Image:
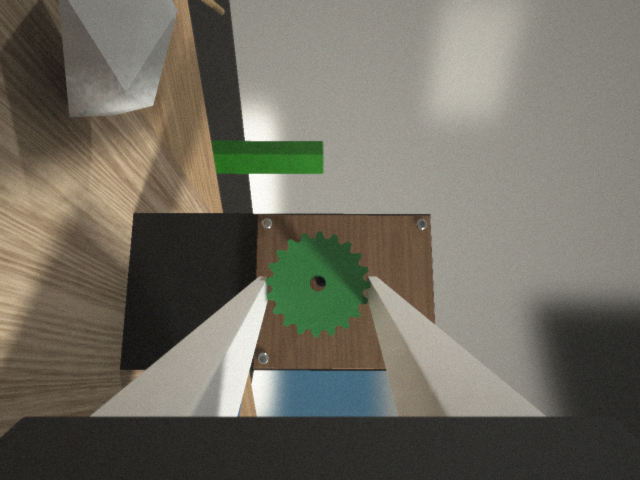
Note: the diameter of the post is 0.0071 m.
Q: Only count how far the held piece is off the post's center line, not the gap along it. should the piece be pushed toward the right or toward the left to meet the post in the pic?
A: toward the right

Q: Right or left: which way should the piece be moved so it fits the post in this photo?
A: right

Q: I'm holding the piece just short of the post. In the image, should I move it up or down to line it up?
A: up

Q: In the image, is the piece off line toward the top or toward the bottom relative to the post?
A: Toward the bottom

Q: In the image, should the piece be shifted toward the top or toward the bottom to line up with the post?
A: Toward the top
